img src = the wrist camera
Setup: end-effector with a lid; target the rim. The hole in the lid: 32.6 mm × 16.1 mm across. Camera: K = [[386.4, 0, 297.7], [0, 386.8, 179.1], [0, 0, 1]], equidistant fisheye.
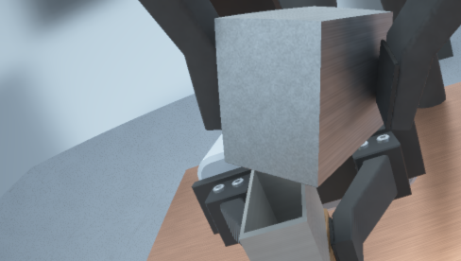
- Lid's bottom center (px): [314, 140]
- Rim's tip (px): [274, 190]
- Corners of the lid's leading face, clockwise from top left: [224, 163], [312, 110], [384, 123], [317, 188]
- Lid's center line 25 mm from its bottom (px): [316, 24]
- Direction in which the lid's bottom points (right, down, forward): [0.00, 0.88, 0.48]
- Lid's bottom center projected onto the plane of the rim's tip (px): [325, 172]
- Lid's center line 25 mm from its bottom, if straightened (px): [276, 30]

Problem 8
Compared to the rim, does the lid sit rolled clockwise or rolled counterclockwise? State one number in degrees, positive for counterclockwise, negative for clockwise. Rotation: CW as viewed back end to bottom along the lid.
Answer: -30

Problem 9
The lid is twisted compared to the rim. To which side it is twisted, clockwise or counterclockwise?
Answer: Clockwise

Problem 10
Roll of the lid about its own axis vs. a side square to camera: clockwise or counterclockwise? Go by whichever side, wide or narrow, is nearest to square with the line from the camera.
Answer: Clockwise

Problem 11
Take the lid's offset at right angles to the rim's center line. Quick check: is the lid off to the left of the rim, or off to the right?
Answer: It's off to the right.

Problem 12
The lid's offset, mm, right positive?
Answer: 12 mm

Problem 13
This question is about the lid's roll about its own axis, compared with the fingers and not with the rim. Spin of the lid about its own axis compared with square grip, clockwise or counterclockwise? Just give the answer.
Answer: Clockwise

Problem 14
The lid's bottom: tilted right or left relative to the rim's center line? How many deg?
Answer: Left, 18°

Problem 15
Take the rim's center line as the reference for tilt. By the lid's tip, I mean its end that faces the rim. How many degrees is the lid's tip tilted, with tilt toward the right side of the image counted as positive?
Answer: -18°
